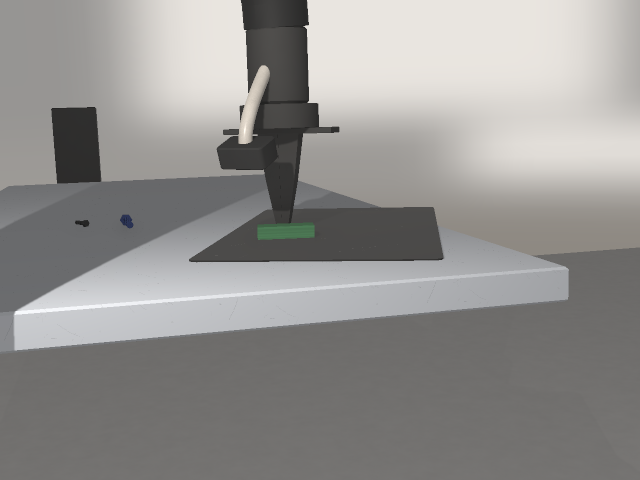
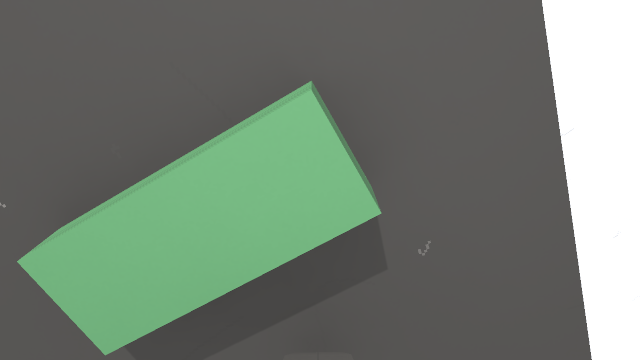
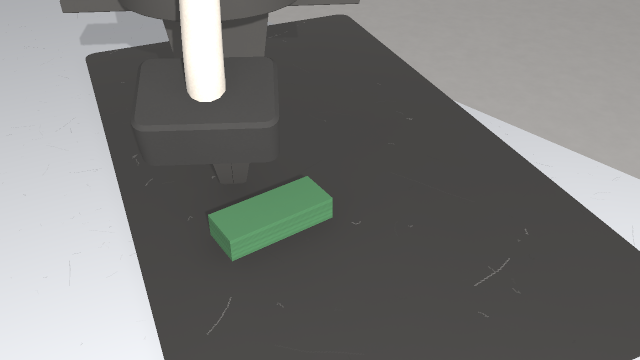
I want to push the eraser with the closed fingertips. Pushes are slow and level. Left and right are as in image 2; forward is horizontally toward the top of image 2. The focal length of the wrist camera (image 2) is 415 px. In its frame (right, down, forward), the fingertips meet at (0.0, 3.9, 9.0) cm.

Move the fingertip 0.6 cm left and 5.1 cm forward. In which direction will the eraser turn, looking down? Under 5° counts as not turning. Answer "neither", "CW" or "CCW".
CCW

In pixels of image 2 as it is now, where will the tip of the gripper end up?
(283, 128)

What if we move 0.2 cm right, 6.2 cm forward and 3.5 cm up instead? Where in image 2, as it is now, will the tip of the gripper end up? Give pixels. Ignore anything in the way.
(348, 85)
